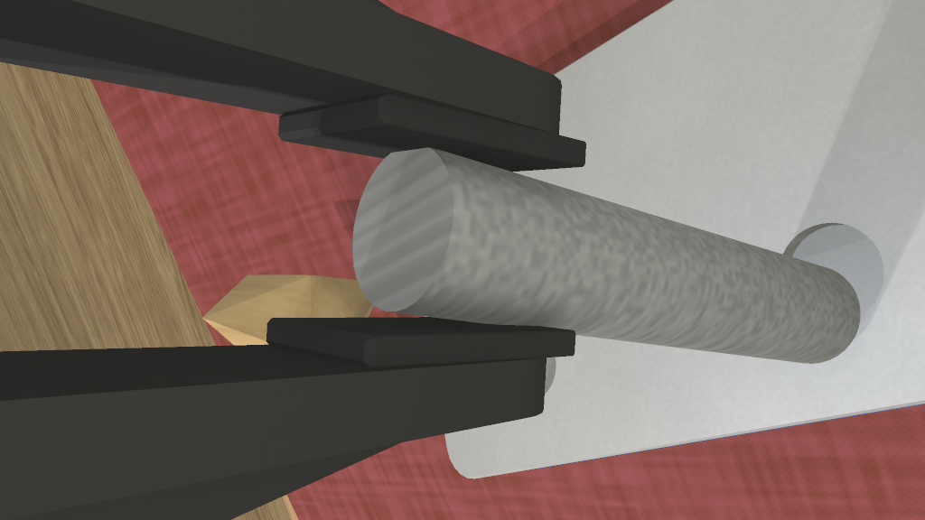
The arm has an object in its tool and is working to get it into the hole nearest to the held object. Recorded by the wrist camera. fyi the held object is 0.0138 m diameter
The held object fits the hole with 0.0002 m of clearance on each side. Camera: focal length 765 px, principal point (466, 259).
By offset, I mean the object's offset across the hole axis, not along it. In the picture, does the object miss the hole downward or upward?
It misses downward in the picture.

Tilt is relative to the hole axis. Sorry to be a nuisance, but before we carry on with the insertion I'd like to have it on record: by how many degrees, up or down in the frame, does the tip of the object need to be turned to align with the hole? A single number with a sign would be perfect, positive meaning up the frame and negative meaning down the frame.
+6°

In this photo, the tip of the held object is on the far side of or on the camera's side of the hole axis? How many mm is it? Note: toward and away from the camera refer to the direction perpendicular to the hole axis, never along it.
Far side, 1.9 mm

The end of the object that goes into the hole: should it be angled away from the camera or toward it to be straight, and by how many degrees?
Away from the camera, 4°

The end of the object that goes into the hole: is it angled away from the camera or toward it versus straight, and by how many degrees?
Toward the camera, 4°
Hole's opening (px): (828, 273)
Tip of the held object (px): (809, 314)
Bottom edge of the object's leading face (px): (805, 363)
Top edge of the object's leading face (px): (812, 265)
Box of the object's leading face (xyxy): [763, 265, 860, 363]
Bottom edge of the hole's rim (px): (827, 323)
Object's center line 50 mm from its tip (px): (570, 263)
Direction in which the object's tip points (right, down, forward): [0.76, 0.15, 0.64]
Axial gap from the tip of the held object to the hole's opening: 1.7 mm
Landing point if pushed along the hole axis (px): (814, 314)
